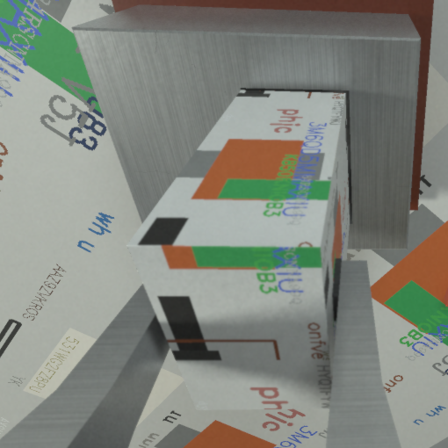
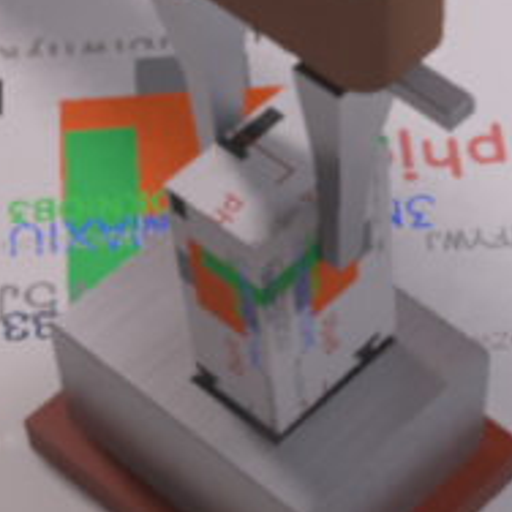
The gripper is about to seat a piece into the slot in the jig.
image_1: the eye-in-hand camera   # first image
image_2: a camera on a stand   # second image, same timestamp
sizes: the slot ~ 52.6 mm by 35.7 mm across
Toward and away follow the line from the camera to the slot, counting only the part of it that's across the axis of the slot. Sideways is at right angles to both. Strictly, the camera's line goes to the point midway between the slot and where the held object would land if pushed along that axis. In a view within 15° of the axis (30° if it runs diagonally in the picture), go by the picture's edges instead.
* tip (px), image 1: (300, 162)
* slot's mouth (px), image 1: (302, 163)
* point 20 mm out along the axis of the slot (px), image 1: (295, 188)
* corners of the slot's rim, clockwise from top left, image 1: (240, 87), (349, 90), (352, 224), (262, 223)
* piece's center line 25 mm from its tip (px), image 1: (290, 198)
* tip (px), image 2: (297, 350)
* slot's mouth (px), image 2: (293, 359)
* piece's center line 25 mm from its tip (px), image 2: (291, 298)
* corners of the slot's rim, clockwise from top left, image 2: (188, 379), (310, 277), (397, 340), (276, 446)
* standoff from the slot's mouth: 3.1 mm
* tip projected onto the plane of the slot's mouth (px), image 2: (297, 356)
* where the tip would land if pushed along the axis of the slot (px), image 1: (301, 159)
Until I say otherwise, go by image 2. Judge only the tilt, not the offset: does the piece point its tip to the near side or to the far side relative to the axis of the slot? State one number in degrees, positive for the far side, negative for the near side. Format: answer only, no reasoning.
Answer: 1
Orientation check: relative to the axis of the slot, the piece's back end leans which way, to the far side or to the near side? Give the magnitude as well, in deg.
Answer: 1° to the near side
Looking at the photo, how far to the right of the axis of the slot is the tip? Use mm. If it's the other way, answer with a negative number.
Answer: 1.0
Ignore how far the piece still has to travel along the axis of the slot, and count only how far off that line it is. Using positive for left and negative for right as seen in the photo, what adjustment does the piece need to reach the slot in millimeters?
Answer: +1.0 mm
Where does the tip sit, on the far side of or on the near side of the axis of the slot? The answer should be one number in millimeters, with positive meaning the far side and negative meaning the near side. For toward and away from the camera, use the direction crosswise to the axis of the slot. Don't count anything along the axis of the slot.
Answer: 1.0
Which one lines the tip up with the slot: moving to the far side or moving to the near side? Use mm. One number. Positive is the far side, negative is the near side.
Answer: -1.0
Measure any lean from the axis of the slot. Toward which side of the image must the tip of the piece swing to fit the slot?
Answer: Left
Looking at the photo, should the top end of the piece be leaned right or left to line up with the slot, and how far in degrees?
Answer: Right, 2°
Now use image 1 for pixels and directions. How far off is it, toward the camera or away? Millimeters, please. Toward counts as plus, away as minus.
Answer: +1.4 mm
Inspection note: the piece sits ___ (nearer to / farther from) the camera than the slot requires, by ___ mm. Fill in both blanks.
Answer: Nearer to, 1.4 mm
